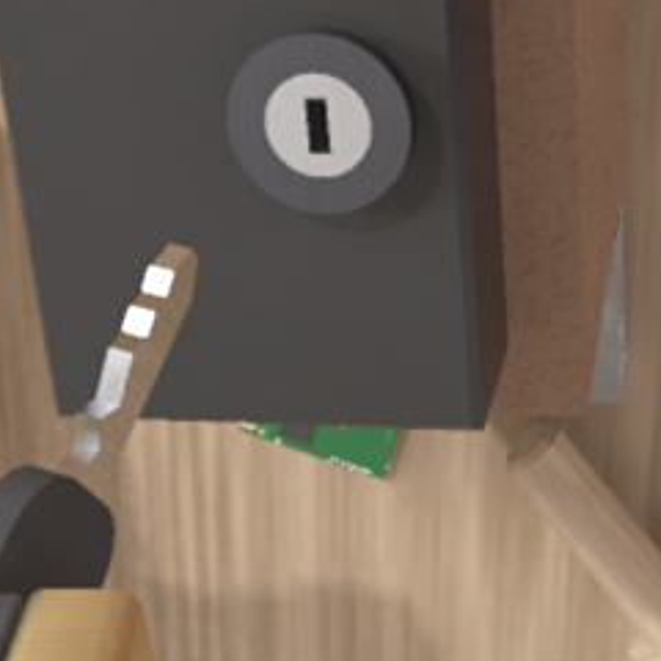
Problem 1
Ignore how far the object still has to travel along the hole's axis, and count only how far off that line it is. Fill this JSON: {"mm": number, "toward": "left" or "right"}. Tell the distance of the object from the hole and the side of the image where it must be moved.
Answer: {"mm": 1.3, "toward": "right"}
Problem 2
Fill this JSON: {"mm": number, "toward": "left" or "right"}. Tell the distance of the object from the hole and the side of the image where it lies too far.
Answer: {"mm": 1.3, "toward": "left"}
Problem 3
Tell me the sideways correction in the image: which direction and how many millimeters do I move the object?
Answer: Right, 1.3 mm
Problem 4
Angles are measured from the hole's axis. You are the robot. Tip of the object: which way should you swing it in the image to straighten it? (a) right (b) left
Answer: b
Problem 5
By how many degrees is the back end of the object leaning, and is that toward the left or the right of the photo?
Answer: 10°, toward the left.
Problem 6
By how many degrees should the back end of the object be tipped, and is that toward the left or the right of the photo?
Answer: 10°, toward the right.
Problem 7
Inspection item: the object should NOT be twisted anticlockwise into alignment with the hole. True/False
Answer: False
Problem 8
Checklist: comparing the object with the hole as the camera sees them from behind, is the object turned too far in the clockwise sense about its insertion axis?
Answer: Yes
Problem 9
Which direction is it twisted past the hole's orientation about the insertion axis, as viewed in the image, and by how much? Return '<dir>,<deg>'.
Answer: clockwise,7
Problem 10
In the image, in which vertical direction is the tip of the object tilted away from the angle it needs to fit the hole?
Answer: Up
